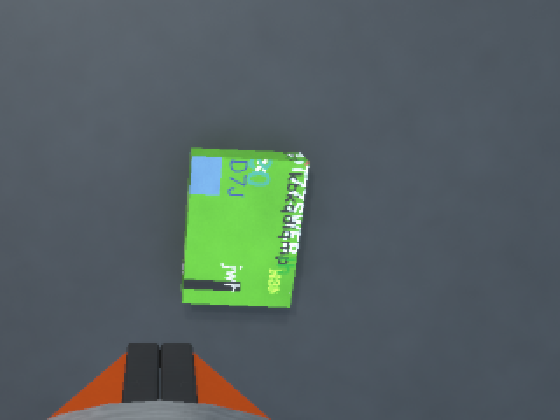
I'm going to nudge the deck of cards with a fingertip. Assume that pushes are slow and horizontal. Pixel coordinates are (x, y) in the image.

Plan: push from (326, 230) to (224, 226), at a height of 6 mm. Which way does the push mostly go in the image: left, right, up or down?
left

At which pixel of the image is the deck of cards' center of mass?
(241, 228)

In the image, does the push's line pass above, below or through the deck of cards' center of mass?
Through it

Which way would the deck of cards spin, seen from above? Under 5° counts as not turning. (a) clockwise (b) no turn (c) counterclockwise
b
